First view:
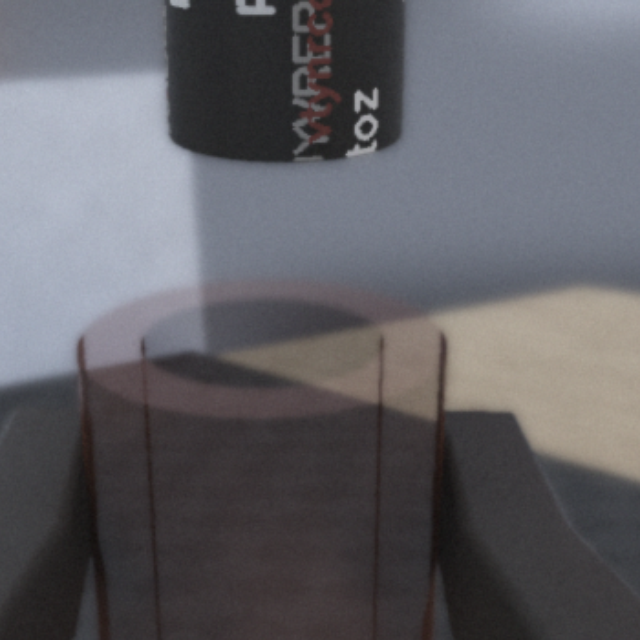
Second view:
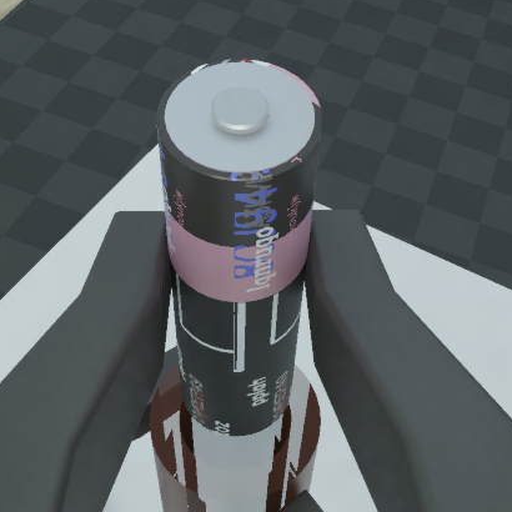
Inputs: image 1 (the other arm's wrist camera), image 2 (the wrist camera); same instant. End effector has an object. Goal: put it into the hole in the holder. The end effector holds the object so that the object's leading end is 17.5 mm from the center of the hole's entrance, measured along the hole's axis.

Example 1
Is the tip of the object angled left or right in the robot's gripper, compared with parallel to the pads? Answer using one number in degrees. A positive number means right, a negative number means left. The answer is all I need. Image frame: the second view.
-1
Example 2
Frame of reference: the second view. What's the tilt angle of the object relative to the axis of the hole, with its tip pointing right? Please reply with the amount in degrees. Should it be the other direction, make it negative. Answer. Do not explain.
0
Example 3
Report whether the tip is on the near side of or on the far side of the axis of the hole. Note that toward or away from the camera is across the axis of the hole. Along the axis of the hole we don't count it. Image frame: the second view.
Near side
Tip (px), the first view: x=285, y=136
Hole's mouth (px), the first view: x=262, y=339
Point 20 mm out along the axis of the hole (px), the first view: x=258, y=100
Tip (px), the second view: x=236, y=385
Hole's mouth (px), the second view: x=235, y=417
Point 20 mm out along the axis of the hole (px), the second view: x=236, y=364
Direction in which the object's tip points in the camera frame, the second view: [-0.03, 0.61, 0.79]
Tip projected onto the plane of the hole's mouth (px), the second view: x=235, y=429
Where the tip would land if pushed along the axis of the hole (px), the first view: x=286, y=345
